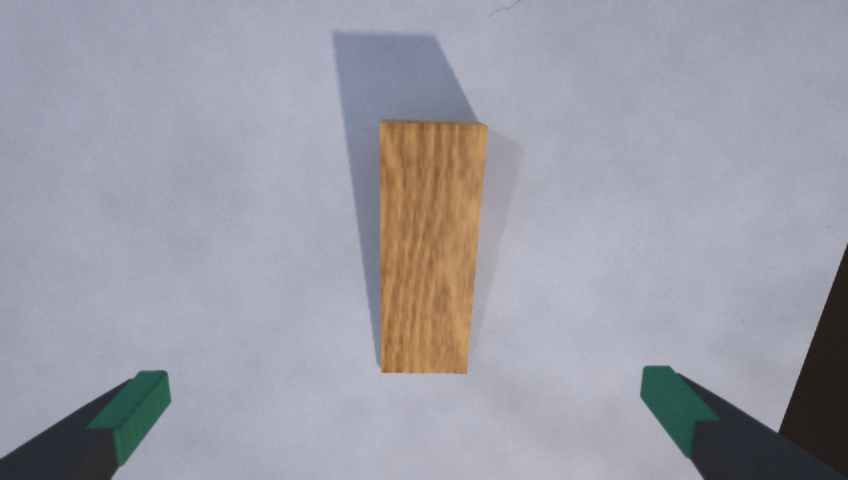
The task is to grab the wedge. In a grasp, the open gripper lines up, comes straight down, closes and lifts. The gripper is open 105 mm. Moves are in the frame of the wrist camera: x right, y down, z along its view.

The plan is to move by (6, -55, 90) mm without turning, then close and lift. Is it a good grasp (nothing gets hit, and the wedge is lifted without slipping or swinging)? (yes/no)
yes

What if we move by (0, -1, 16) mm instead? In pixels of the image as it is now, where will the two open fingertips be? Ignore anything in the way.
(199, 363) and (616, 359)

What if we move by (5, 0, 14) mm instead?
(216, 371) and (639, 367)

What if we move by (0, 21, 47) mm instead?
(240, 414) and (582, 410)
